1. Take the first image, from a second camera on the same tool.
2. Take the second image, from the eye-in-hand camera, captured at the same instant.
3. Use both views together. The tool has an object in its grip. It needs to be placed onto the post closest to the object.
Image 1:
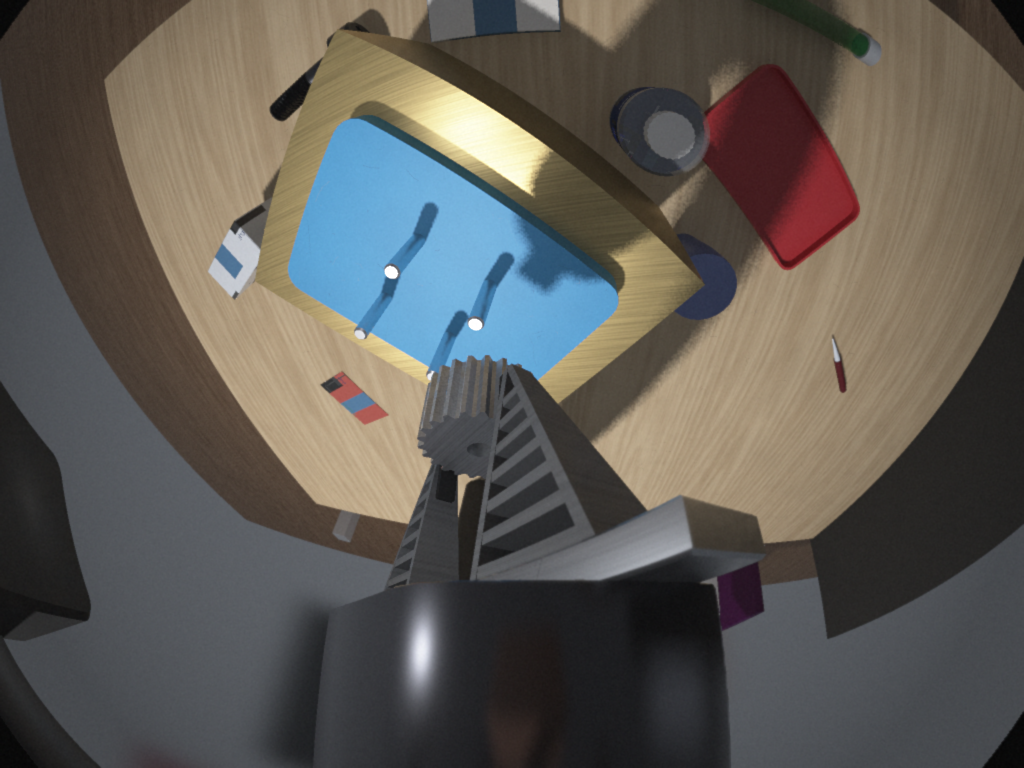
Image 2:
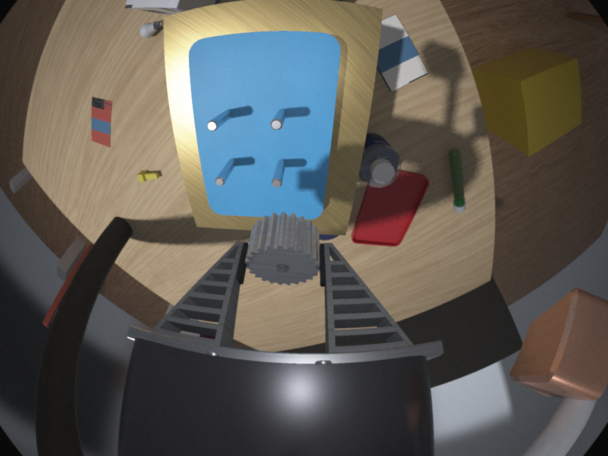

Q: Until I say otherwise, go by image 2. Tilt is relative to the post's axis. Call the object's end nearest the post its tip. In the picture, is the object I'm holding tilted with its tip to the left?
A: Yes

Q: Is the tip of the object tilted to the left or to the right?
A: The tip is tilted to the left.

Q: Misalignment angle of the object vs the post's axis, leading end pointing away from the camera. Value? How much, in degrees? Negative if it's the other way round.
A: -8

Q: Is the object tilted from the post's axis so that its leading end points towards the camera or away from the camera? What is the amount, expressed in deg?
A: towards, 8 degrees

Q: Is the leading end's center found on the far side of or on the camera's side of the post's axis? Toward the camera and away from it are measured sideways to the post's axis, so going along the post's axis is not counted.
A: far side

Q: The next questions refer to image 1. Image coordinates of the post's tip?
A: (475, 324)

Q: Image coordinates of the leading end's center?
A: (484, 396)

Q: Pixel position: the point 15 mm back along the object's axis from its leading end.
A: (481, 436)

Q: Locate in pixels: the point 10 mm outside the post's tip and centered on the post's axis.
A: (469, 340)

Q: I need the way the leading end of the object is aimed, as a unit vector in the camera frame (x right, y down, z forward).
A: [0.02, -0.74, 0.67]

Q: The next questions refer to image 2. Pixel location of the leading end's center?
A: (285, 236)

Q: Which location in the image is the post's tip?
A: (276, 183)

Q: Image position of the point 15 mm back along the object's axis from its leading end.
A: (283, 260)

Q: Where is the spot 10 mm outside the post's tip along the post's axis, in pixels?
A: (274, 191)

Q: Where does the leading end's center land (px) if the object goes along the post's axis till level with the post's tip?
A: (290, 194)

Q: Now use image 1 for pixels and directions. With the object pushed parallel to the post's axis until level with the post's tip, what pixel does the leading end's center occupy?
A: (504, 320)
